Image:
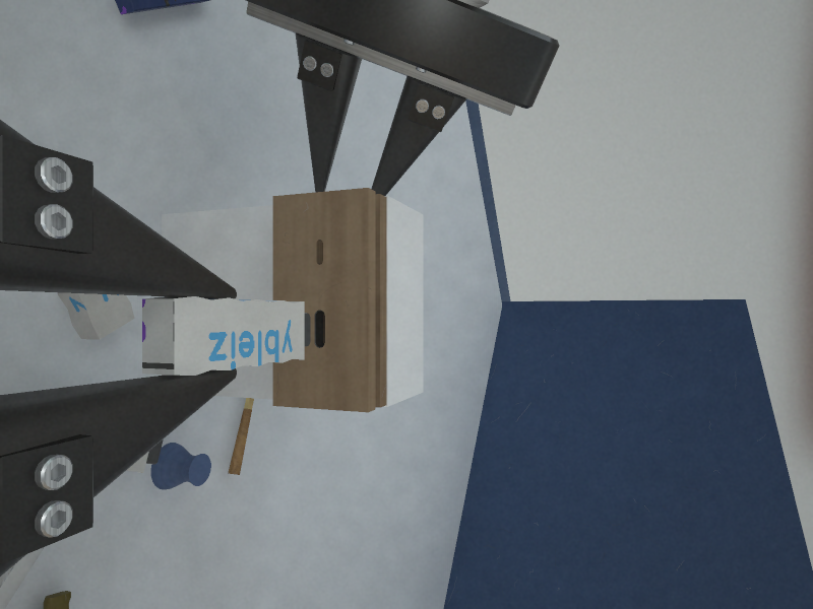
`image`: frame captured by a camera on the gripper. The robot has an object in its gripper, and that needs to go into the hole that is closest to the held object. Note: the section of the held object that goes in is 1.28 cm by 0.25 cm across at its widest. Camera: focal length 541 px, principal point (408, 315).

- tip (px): (307, 329)
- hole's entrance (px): (319, 329)
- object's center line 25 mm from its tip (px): (268, 331)
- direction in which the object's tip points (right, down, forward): [0.35, 0.00, 0.94]
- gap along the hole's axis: 0.0093 m
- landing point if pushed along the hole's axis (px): (319, 329)
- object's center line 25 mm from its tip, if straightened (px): (268, 331)
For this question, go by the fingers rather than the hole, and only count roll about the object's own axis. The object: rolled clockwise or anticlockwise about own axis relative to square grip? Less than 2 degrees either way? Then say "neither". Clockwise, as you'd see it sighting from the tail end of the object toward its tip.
neither
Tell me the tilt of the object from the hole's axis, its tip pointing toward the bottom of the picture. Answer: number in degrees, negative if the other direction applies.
0
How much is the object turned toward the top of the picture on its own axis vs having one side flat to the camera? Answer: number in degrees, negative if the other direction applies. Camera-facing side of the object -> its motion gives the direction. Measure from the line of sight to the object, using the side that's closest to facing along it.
-3
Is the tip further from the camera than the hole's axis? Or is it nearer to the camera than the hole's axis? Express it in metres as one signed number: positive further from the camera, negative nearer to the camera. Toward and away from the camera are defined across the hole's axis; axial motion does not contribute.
0.0000
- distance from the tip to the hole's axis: 0.0000 m
